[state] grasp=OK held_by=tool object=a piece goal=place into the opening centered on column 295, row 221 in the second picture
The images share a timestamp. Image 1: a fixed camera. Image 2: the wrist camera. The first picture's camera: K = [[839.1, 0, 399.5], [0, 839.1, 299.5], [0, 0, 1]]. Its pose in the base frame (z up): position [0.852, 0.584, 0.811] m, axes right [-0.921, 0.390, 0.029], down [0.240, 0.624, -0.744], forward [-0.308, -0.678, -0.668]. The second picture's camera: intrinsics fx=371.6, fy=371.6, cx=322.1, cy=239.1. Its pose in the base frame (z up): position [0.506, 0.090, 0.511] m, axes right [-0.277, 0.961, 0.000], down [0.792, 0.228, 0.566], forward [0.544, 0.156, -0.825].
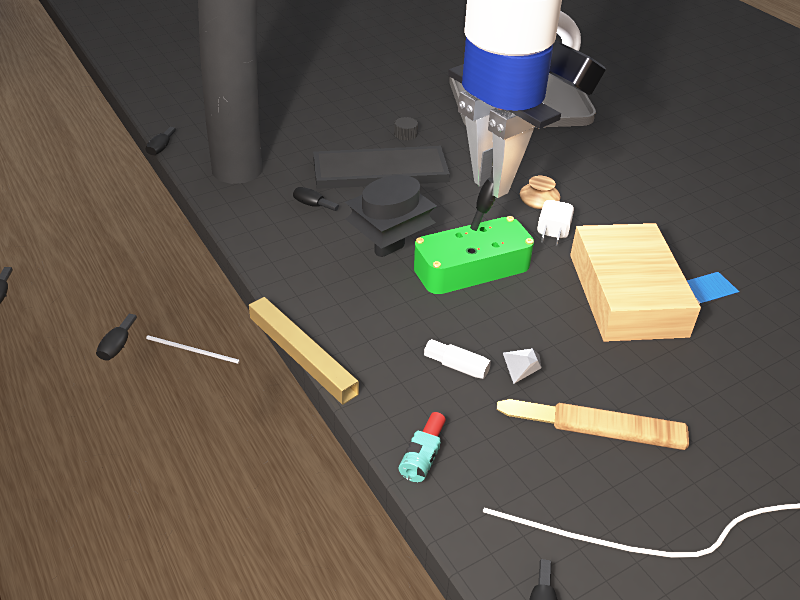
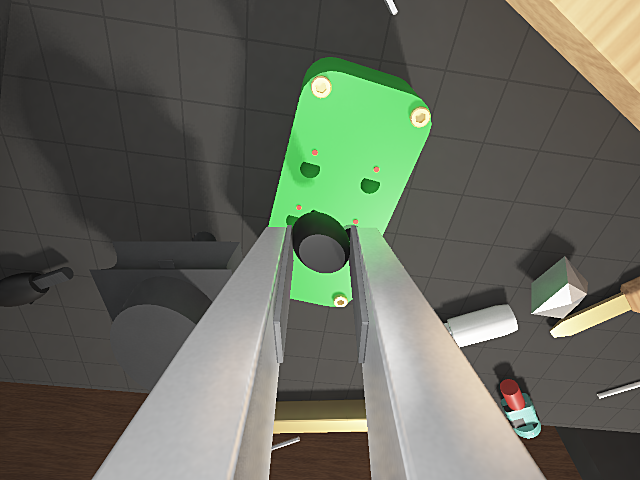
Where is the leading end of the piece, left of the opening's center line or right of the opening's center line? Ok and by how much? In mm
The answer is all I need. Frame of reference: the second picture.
8.3 mm right
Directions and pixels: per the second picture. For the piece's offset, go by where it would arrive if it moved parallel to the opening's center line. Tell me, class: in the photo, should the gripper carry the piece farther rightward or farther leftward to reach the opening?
It should carry it farther leftward.
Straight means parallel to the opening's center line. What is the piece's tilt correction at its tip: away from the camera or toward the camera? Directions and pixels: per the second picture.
The tip needs 20° toward the camera.
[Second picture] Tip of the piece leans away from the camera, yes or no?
Yes
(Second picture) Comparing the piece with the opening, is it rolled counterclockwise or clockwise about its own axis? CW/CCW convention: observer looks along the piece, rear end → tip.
Clockwise
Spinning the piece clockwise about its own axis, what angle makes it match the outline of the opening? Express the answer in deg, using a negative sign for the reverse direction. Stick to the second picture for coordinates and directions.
-13
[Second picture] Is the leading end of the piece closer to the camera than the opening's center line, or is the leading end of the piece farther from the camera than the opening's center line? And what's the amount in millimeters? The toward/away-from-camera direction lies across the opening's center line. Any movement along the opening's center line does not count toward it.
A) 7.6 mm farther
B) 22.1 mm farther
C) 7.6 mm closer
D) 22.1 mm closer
C
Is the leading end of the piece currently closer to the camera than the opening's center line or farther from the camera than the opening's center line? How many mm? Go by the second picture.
7.6 mm closer
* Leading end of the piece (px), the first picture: [473, 228]
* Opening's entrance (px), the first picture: [459, 235]
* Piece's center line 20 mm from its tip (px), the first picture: [482, 207]
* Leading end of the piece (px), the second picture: [317, 217]
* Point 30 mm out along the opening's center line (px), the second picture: [289, 271]
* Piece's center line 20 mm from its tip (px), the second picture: [319, 230]
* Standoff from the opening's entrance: 8.8 mm
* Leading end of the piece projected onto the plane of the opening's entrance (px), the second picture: [318, 205]
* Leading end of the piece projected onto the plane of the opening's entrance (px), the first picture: [472, 237]
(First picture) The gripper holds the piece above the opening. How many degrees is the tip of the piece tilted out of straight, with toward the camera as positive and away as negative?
+13°
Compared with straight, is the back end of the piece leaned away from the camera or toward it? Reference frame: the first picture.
Away from the camera
